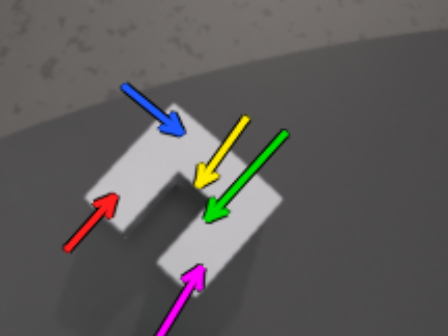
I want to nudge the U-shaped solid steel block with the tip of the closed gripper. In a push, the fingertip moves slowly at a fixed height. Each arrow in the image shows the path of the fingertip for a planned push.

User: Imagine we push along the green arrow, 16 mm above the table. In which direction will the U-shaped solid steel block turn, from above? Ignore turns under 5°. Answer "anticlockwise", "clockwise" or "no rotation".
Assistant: clockwise
